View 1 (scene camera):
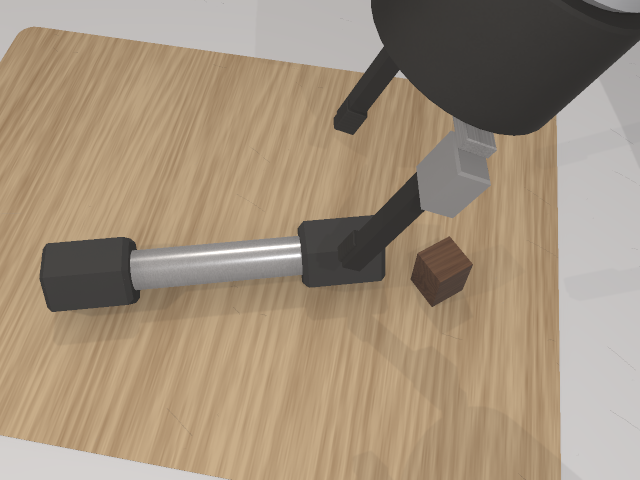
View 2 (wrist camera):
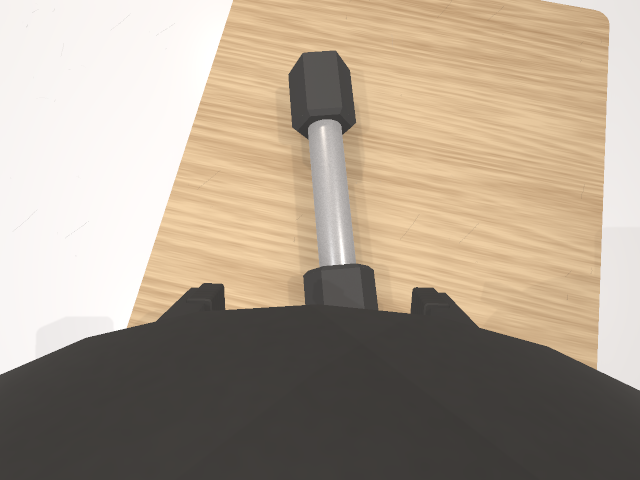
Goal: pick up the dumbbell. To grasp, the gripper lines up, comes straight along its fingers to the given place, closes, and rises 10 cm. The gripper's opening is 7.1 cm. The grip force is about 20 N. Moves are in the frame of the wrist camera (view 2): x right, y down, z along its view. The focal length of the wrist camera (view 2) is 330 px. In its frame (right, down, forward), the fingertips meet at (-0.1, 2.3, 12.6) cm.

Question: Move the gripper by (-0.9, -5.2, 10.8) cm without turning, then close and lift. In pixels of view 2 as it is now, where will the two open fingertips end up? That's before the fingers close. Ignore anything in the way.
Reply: (255, 197) and (355, 199)

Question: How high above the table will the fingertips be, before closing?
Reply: 1.1 cm

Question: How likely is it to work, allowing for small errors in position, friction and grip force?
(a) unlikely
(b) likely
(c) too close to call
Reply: b

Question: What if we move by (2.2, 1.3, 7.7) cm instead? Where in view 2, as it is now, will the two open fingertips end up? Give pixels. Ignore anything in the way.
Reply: (297, 297) and (412, 299)

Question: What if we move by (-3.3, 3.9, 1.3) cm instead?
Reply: (156, 385) and (325, 388)

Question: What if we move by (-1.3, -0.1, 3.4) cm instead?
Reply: (218, 282) and (364, 285)

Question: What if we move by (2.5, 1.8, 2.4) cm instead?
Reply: (295, 327) and (451, 330)
